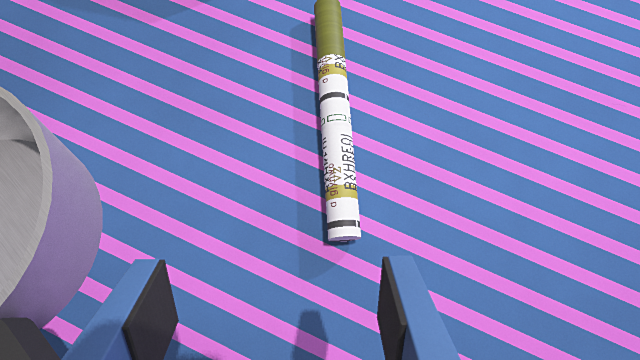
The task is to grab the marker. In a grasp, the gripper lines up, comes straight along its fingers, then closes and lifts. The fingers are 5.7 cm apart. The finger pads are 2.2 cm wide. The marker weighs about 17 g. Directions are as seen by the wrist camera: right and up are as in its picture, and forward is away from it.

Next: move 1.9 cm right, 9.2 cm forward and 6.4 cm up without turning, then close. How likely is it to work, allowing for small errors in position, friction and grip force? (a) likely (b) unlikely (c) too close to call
a
